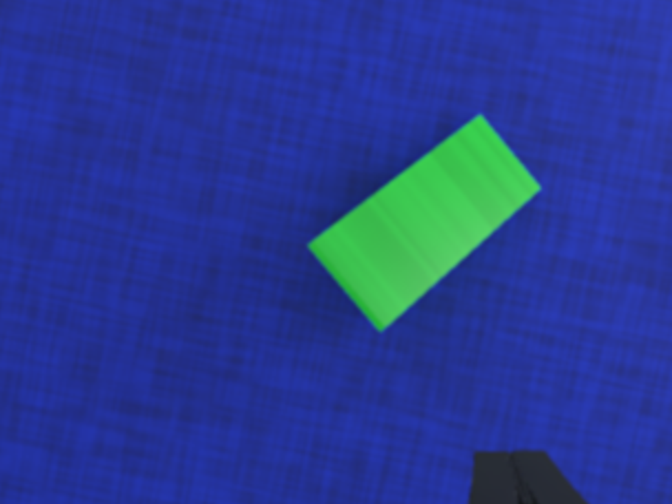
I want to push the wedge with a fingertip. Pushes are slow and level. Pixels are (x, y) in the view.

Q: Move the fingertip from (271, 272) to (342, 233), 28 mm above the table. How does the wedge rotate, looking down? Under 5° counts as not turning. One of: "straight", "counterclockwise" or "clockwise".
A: clockwise
